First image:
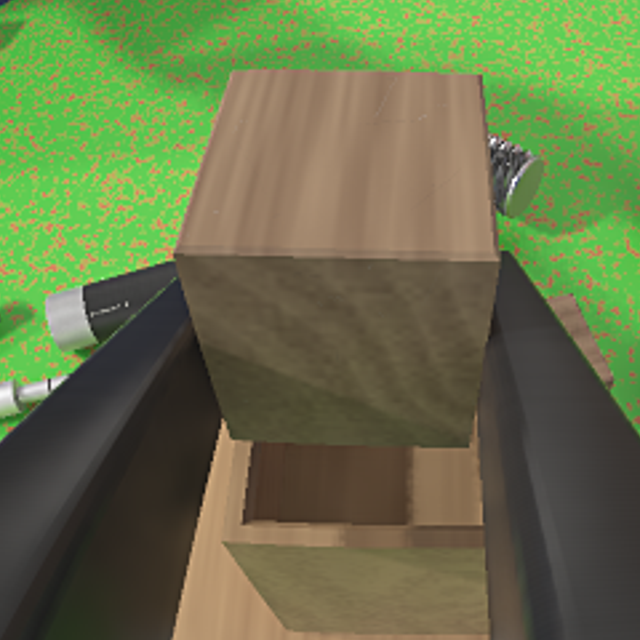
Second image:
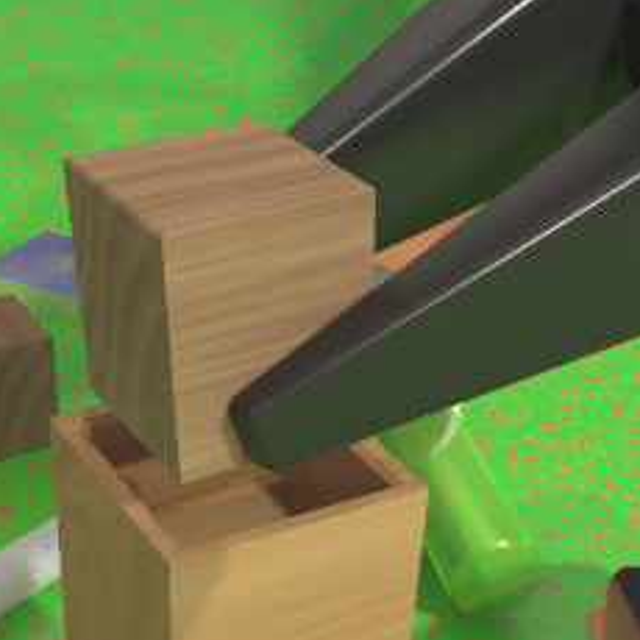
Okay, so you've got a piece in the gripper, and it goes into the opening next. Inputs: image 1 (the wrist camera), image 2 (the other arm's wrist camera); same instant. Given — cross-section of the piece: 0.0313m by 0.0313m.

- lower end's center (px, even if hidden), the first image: [355, 351]
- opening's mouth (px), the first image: [383, 408]
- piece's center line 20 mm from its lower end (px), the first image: [350, 255]
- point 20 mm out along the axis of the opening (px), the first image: [376, 333]
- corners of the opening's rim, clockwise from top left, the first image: [278, 310], [499, 311], [511, 521], [251, 517]
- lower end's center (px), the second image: [228, 409]
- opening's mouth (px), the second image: [235, 451]
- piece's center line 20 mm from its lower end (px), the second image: [221, 287]
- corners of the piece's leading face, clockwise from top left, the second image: [95, 393], [266, 345], [365, 426], [183, 484]
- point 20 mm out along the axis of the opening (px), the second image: [237, 338]
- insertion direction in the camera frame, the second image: [-0.06, 0.78, 0.62]
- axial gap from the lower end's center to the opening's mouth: 10.6 mm
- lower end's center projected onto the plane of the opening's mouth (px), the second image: [227, 468]
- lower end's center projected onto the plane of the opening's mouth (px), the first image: [360, 389]
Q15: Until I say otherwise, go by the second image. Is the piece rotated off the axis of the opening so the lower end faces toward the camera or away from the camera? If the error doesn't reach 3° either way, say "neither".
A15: neither
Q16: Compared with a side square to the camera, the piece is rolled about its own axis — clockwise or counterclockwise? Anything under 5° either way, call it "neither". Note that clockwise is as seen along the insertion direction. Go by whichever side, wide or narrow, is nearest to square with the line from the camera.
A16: counterclockwise
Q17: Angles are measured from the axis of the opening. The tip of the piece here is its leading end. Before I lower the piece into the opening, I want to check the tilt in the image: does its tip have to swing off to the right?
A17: No
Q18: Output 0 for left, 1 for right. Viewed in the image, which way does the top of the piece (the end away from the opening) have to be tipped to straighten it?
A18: 1
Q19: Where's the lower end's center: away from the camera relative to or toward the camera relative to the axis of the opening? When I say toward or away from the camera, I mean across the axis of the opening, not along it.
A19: toward
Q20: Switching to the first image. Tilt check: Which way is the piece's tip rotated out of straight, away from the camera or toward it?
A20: The tip is rotated 2° toward the camera.
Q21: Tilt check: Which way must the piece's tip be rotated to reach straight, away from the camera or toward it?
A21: The tip must be rotated 2° away from the camera.
